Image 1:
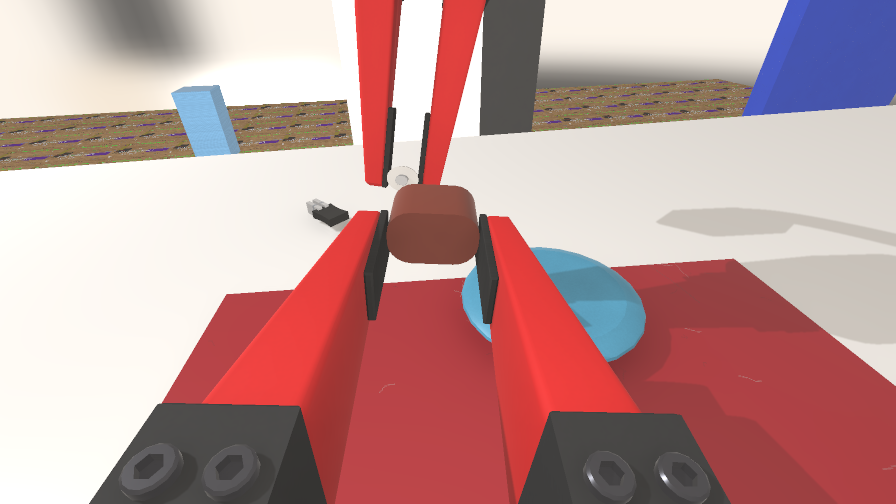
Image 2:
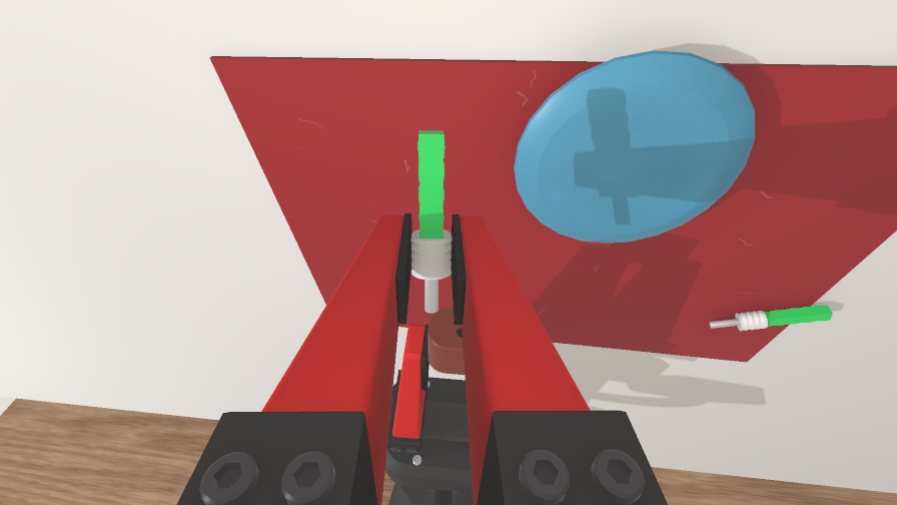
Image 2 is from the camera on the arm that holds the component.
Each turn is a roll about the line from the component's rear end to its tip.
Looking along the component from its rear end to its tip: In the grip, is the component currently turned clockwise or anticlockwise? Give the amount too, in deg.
1.0 deg anticlockwise

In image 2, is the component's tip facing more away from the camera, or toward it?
away

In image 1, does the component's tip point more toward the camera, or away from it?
toward
